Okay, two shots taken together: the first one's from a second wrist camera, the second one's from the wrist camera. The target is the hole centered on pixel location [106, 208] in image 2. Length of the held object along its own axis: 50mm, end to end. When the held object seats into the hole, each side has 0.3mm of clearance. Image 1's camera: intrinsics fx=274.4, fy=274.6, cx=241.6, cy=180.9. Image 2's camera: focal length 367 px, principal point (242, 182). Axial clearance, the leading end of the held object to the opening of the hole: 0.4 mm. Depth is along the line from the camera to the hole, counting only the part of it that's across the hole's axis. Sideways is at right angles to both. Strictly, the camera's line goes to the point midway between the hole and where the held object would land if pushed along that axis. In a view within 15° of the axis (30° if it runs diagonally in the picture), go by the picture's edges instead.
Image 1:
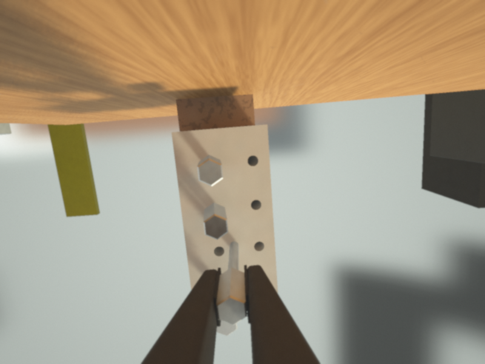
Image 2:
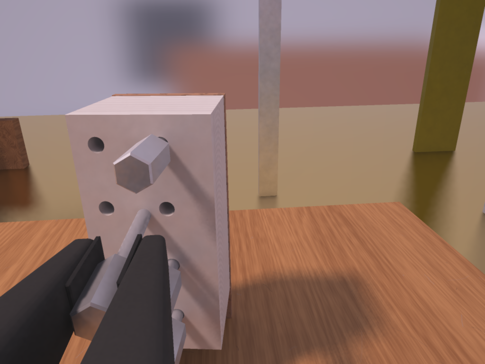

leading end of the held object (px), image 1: (234, 245)
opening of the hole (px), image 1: (259, 246)
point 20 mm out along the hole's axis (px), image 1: (267, 265)
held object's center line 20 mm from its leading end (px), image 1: (233, 265)
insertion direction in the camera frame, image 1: [-0.11, -0.17, 0.98]
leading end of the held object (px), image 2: (144, 215)
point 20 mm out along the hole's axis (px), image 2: (77, 239)
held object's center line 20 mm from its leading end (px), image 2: (129, 247)
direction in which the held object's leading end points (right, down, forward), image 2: [-0.05, -0.36, 0.93]
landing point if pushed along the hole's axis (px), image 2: (144, 214)
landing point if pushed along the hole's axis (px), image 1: (234, 245)

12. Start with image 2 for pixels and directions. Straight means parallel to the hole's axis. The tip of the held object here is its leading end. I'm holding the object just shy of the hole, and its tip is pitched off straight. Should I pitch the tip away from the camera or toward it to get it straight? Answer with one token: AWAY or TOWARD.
TOWARD

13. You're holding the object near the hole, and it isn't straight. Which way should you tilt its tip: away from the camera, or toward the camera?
toward

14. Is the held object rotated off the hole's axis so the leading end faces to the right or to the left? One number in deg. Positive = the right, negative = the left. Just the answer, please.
-4

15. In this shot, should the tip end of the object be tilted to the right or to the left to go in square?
It should be tilted to the right.

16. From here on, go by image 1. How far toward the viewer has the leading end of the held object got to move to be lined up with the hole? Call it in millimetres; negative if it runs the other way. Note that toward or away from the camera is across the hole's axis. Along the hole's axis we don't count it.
-4.7

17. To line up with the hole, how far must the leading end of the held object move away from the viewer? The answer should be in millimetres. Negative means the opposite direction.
+4.7
